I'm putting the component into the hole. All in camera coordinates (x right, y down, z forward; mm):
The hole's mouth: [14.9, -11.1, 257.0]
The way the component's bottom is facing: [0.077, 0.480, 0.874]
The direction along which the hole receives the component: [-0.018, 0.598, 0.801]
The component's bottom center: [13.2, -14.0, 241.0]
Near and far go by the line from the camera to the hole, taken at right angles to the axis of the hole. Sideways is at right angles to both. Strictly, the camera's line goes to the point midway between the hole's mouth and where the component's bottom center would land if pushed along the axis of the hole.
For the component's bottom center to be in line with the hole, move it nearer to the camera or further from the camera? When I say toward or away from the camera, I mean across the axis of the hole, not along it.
Further
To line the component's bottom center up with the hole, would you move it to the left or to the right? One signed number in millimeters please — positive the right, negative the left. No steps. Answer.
1.2
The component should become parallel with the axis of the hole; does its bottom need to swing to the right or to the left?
Left
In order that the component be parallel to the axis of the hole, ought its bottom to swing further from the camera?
No
